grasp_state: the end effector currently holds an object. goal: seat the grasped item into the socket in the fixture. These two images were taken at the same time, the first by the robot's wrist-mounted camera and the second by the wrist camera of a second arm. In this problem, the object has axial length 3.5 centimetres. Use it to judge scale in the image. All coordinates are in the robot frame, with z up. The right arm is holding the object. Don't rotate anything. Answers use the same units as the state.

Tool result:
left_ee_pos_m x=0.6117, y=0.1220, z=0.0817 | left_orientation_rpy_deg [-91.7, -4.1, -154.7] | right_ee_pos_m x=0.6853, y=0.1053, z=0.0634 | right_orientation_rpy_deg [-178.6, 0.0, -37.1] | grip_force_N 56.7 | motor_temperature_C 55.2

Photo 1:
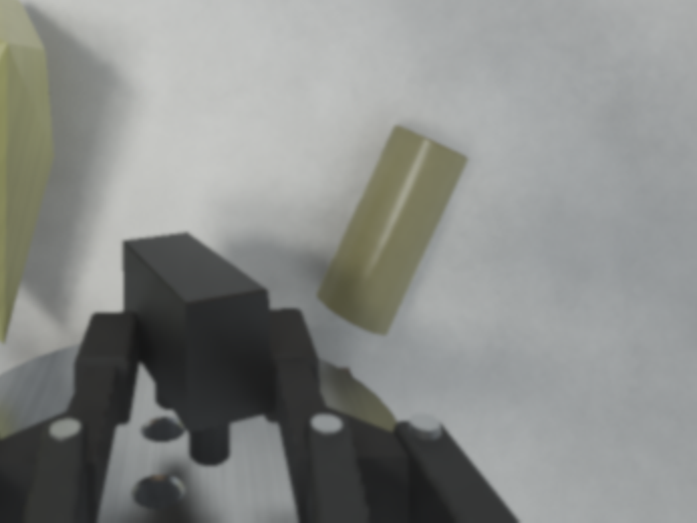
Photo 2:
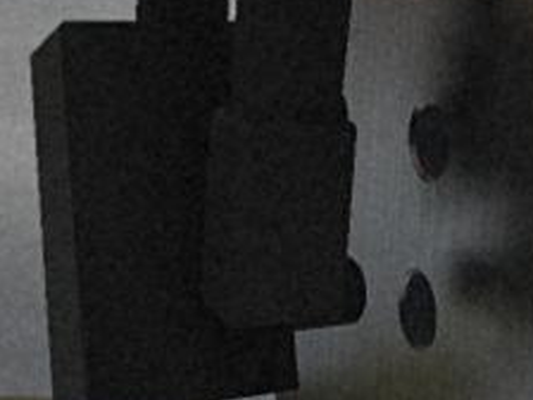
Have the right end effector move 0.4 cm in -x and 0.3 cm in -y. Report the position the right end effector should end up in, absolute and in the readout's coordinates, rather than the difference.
x=0.6813, y=0.1023, z=0.0634
